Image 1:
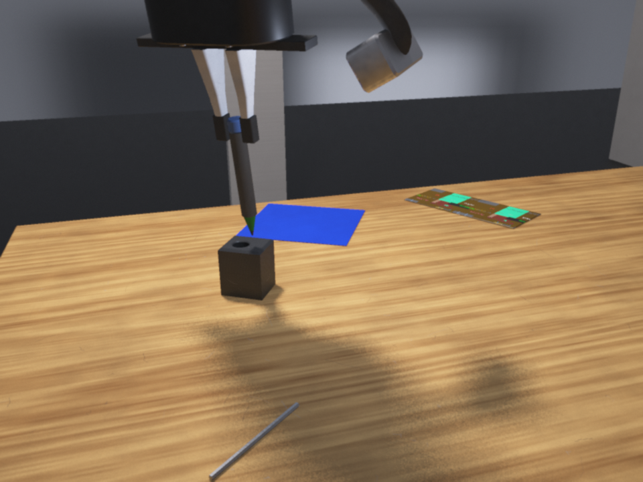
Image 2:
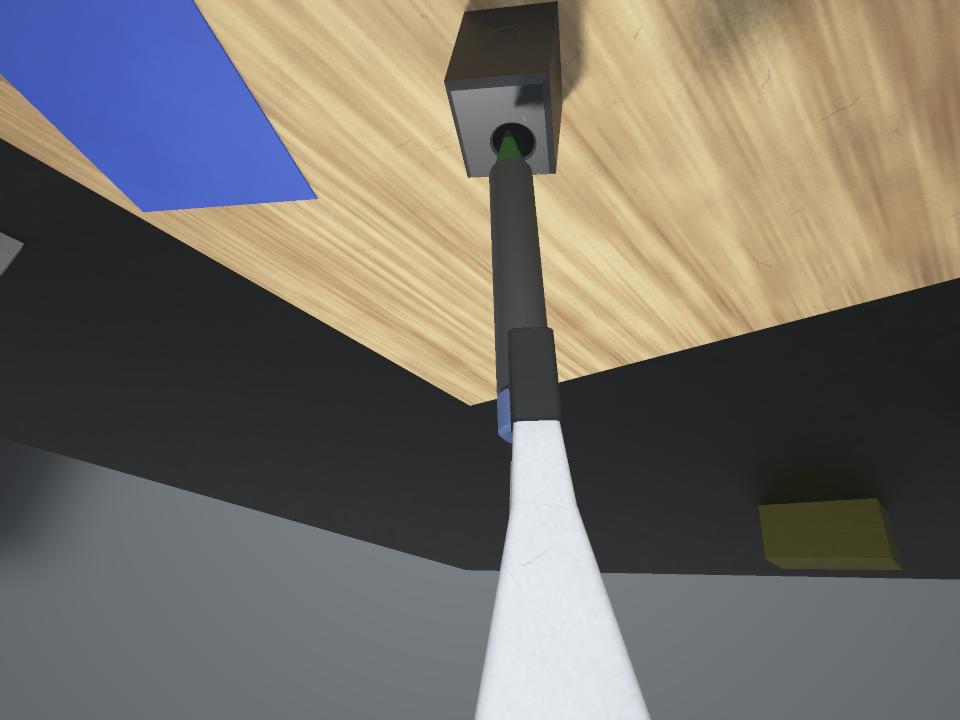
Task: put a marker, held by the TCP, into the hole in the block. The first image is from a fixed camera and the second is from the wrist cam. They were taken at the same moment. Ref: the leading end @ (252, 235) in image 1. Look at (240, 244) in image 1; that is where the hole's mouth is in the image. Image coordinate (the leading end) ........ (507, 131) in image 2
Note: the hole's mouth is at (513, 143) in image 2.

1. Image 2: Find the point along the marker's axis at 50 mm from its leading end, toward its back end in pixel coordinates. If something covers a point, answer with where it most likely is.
(516, 266)
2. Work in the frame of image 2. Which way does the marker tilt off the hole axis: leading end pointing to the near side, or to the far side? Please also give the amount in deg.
far side, 1°
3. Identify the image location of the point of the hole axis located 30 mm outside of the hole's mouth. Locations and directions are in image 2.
(501, 211)
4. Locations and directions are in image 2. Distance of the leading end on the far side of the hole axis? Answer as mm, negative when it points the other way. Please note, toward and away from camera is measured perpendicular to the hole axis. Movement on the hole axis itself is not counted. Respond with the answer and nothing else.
-10
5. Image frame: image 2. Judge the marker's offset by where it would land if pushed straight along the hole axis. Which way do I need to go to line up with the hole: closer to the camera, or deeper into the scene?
Deeper into the scene.
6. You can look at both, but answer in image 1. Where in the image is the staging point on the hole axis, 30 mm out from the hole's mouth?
(238, 207)
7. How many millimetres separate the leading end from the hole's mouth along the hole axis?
9 mm
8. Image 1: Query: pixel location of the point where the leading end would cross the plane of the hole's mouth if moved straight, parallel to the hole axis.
(253, 245)
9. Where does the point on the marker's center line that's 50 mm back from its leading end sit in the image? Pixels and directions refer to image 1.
(243, 175)
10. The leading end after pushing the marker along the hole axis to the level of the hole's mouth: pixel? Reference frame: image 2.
(511, 113)
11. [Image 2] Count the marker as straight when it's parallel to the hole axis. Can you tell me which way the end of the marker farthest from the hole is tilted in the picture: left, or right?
Right
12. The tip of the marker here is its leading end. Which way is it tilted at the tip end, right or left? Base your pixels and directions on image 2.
left
